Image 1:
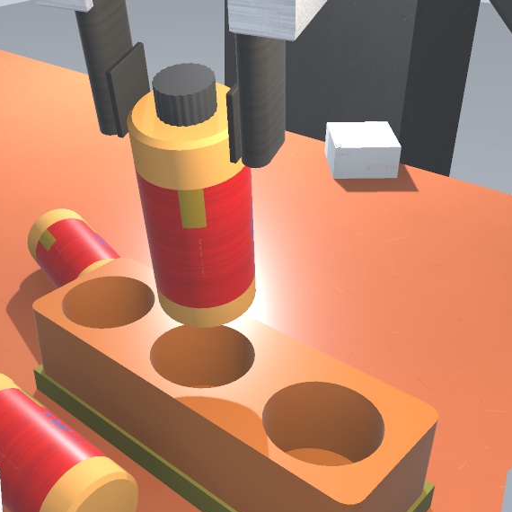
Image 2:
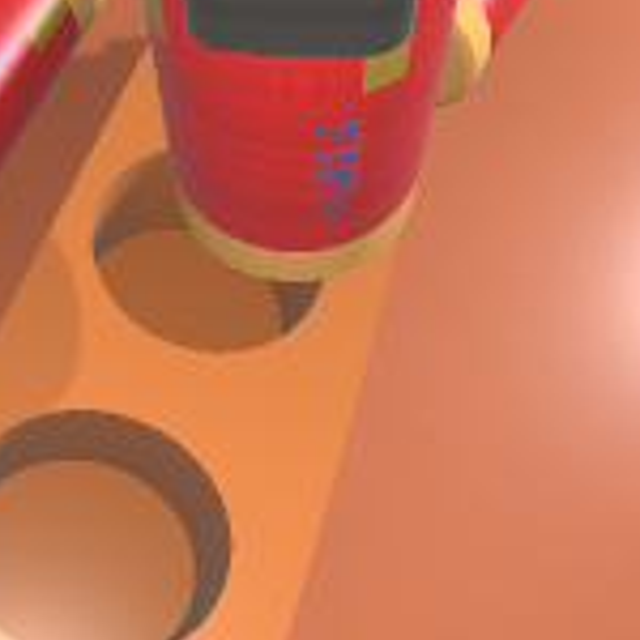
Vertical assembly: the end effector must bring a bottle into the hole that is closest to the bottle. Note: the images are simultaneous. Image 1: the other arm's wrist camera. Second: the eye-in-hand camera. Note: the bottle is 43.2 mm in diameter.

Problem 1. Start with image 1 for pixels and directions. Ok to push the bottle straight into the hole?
No. Tilt the bottle's upper end 4° right and 13° away from the camera, pivoting on its leading end. Shift the bottle 2.6 mm left and 10.7 mm towards the camera. Then slide it straight in.
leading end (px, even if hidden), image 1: x=206, y=293
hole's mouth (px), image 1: x=202, y=353
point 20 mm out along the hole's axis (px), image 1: x=201, y=317
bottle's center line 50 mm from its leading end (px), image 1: x=197, y=206
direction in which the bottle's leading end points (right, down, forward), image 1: [0.12, 0.71, 0.69]
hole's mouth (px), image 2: x=210, y=244
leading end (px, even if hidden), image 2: x=294, y=178
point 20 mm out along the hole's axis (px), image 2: x=230, y=195
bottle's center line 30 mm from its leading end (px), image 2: x=297, y=86
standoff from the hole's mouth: 25.1 mm
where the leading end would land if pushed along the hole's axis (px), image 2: x=264, y=240
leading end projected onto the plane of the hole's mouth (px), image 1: x=207, y=338
